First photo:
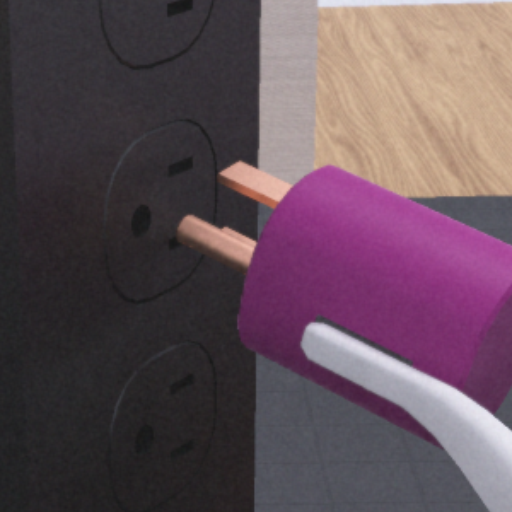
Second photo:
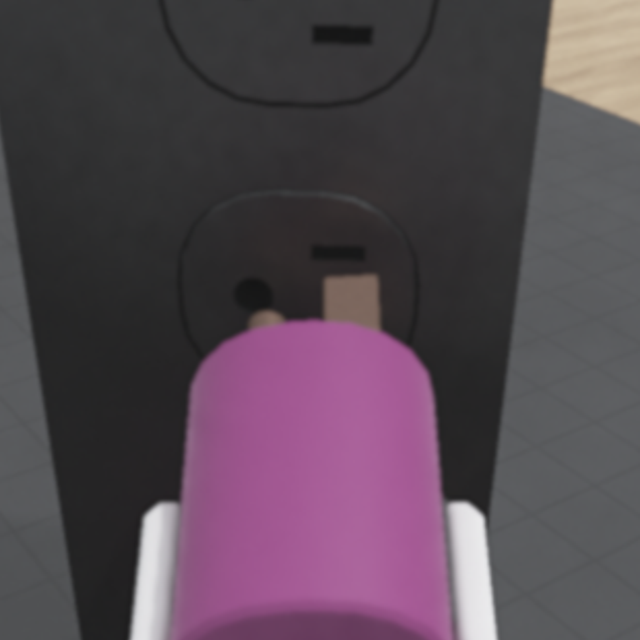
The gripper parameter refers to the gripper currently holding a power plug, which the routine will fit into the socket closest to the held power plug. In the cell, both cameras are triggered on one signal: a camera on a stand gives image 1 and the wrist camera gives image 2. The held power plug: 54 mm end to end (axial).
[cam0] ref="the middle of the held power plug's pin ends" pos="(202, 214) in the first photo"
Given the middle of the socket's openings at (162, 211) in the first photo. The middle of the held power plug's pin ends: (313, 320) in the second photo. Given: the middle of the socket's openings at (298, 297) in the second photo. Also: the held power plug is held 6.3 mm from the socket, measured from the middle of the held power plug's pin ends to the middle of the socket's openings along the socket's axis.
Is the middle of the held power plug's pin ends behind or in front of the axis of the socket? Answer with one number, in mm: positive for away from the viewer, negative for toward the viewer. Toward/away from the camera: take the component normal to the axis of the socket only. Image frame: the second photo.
0

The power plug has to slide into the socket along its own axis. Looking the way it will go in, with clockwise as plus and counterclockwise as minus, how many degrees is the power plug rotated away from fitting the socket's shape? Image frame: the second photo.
-4°

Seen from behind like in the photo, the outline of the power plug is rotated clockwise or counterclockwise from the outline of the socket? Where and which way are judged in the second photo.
counterclockwise

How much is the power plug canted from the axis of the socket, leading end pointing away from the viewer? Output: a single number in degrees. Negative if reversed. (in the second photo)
-15

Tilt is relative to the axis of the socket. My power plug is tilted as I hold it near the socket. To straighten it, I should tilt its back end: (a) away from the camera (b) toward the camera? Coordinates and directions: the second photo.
b
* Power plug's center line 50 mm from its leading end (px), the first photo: (476, 347)
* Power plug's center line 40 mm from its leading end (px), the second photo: (313, 578)
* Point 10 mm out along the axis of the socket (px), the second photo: (293, 334)
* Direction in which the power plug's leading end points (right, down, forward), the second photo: [0.00, -0.81, 0.59]
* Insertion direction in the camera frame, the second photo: [0.05, -0.63, 0.78]
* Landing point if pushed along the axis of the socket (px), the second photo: (315, 298)
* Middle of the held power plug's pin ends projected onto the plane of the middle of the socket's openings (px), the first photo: (171, 207)
